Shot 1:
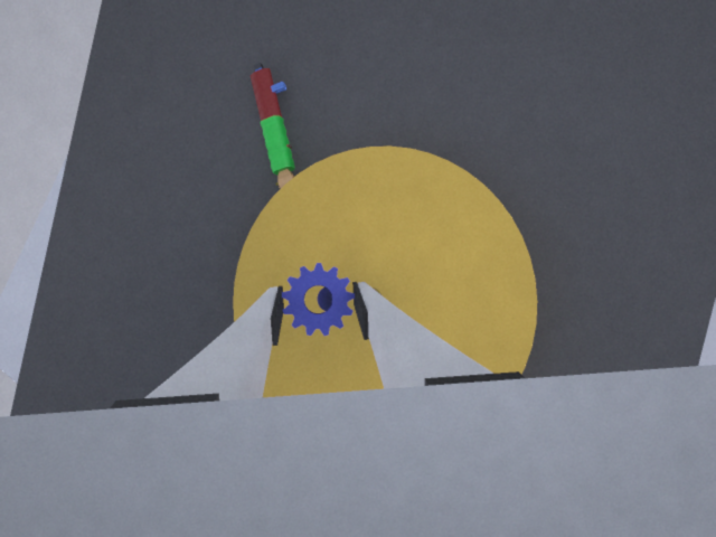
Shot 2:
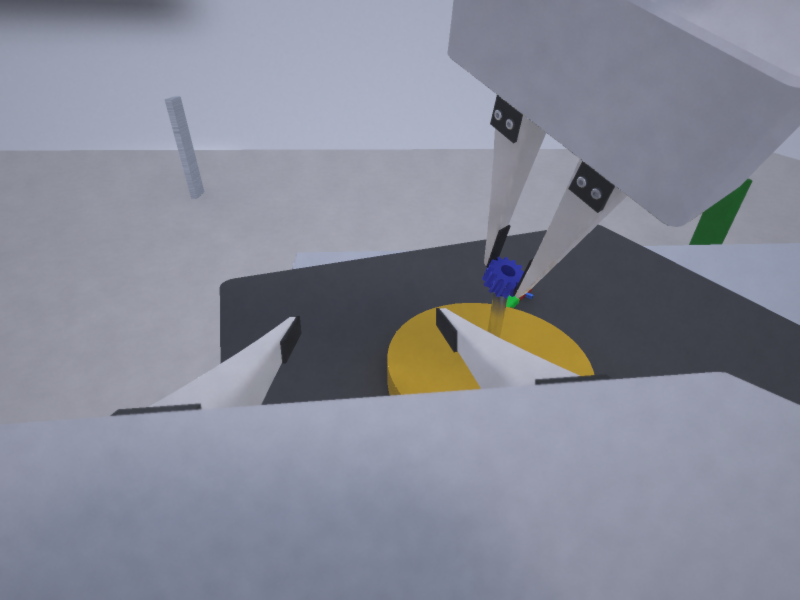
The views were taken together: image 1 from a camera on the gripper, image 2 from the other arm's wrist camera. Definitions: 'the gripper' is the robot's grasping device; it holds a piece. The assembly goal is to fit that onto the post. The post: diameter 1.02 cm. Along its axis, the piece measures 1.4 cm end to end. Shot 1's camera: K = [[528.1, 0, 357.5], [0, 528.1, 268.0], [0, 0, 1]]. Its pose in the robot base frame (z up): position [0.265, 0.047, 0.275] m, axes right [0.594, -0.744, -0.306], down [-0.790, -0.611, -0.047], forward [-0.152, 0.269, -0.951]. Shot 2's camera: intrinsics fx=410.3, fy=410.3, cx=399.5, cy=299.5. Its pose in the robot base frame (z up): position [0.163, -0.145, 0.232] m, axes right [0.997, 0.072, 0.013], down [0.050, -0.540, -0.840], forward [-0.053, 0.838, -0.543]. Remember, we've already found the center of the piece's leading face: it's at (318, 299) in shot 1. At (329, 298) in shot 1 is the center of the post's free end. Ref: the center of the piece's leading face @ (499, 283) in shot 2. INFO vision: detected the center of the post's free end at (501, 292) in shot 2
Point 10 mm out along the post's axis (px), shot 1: (319, 299)
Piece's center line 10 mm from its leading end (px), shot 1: (318, 299)
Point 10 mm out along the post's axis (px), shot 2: (503, 280)
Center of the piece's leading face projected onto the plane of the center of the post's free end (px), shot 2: (498, 291)
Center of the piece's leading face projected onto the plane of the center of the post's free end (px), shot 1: (324, 299)
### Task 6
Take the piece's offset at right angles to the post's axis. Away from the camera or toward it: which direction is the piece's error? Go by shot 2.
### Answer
Away from the camera.
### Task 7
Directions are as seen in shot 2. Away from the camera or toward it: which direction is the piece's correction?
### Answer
Toward the camera.
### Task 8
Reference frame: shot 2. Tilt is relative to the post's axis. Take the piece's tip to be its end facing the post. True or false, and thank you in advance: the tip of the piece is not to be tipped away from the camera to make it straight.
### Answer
True
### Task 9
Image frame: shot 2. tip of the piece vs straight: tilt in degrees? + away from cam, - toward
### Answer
+14.2°
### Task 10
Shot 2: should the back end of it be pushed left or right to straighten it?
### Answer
left
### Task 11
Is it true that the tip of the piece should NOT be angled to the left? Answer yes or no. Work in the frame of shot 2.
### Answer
yes
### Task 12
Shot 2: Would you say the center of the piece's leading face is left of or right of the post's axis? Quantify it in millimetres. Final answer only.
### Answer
Left, 1.7 mm
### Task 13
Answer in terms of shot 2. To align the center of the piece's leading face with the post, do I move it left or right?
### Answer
Right
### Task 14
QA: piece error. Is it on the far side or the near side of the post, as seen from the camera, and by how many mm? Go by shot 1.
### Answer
Far side, 2.1 mm
